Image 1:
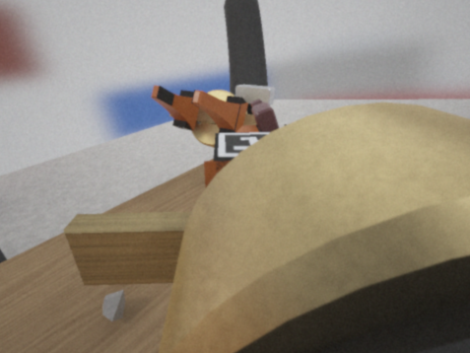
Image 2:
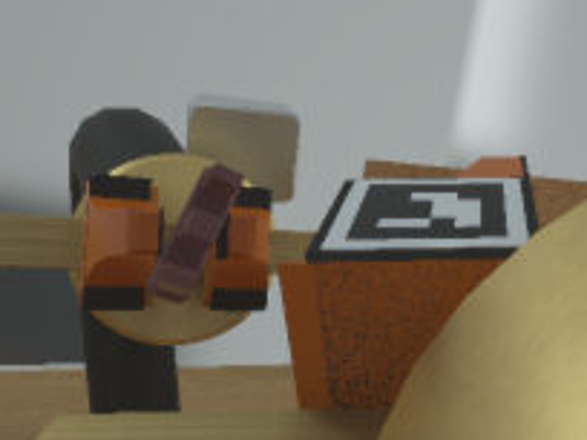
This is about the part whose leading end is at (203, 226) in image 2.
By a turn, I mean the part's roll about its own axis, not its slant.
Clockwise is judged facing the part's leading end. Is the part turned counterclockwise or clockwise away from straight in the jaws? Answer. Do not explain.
clockwise
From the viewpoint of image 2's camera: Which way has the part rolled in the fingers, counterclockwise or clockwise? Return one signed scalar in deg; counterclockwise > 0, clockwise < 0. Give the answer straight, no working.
-21
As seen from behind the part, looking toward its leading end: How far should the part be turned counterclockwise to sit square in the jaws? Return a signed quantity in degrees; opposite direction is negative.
-21
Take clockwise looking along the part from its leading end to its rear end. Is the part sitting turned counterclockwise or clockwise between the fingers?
clockwise
